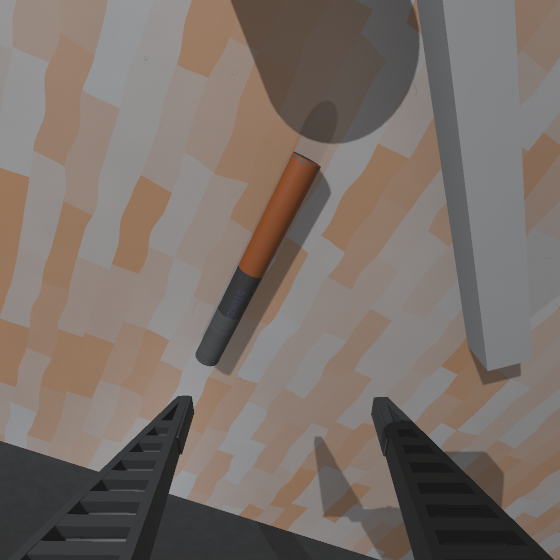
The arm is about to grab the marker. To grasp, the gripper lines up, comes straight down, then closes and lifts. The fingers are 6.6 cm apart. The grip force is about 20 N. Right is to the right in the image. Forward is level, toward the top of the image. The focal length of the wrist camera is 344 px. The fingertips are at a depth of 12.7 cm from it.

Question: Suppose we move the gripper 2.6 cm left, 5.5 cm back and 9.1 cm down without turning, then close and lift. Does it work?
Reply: No
